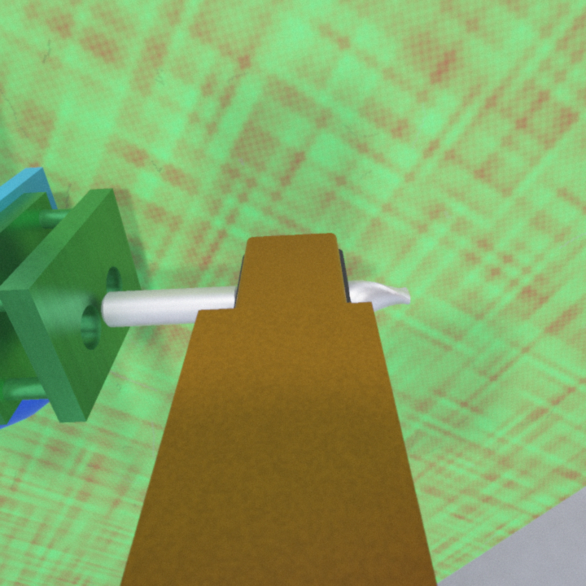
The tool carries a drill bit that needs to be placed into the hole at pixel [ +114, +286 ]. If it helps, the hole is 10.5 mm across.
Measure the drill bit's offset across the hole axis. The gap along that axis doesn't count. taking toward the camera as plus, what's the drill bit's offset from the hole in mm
+8.9 mm
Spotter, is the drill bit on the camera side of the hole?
Yes
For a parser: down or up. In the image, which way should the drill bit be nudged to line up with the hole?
up
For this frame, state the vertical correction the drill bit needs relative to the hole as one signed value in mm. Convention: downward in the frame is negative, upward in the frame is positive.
+5.8 mm
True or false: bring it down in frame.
False
